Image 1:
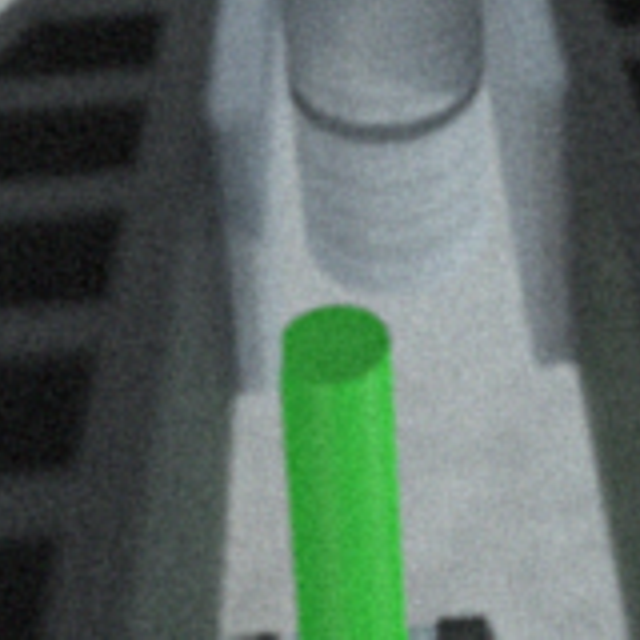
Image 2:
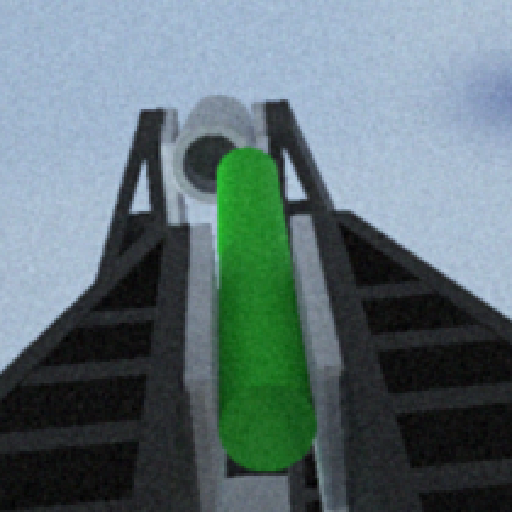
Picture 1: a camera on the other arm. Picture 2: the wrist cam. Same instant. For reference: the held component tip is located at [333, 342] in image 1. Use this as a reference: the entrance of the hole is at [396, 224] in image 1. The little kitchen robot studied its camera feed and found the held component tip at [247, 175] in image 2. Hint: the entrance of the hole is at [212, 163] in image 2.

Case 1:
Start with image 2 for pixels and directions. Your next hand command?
Tilt the held component's tail end 12 degrees toward the top of the picture, pivoting on its tip. Shift the held component 4.0 mm to the left. Then guide it straight in.
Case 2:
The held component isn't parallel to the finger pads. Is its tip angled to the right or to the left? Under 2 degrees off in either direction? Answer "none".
none
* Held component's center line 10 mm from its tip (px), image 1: [342, 486]
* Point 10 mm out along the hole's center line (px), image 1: [404, 348]
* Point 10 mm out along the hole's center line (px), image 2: [209, 177]
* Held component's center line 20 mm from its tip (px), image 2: [253, 252]
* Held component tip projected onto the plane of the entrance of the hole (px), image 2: [246, 164]
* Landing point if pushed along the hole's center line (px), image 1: [323, 235]
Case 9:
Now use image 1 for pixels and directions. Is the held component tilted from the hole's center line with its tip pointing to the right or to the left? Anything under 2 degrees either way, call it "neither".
neither
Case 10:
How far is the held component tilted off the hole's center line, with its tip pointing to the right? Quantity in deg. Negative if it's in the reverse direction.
1
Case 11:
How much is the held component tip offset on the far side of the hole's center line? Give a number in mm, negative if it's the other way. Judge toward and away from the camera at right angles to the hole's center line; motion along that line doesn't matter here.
-0.2
